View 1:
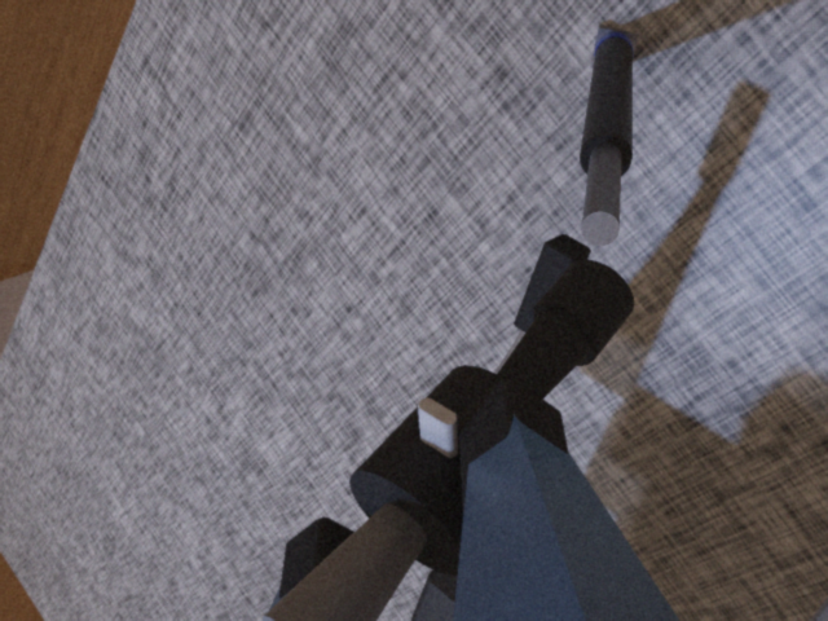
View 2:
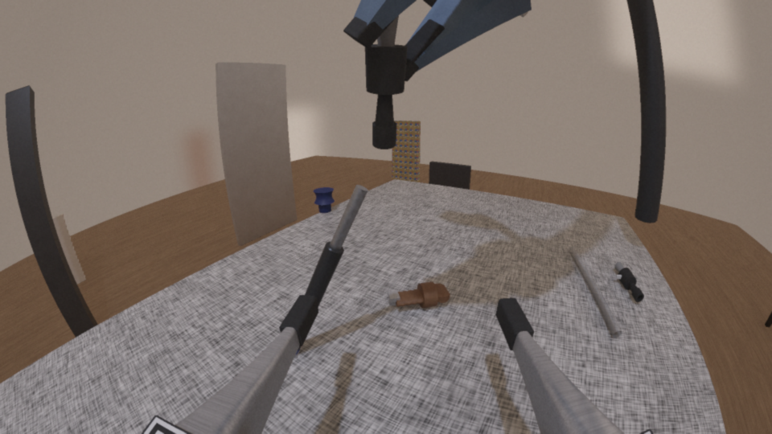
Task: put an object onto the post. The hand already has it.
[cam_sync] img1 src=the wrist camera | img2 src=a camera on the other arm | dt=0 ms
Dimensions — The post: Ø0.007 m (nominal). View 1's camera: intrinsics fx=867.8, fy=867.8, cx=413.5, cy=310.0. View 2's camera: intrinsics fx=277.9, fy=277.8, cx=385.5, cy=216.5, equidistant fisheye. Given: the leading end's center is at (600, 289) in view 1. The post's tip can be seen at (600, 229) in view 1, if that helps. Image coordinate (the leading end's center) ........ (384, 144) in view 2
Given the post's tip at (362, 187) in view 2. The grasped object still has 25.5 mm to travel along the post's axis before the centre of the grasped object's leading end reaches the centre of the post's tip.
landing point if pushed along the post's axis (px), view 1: (604, 224)
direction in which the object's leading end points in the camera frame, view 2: [-0.02, 0.76, 0.65]
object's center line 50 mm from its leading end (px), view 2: (386, 46)

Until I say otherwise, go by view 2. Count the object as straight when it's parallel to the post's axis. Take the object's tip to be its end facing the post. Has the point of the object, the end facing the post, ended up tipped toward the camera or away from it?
Away from it

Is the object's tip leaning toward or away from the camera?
It's leaning away from the camera.
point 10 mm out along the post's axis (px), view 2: (370, 171)
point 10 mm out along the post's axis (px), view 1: (598, 252)

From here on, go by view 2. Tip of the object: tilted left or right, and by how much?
Right by 22°

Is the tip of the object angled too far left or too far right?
Too far right
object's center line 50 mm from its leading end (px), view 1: (407, 521)
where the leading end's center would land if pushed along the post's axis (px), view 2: (363, 187)

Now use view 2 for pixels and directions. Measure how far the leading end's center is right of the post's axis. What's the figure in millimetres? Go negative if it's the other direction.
0.5

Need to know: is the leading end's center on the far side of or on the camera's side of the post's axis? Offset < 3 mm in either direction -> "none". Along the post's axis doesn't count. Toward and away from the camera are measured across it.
none

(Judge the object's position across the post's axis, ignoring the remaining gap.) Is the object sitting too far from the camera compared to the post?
Yes
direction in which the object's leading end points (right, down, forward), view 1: [0.61, -0.62, 0.50]

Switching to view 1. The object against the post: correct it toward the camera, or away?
away

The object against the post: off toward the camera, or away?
toward the camera
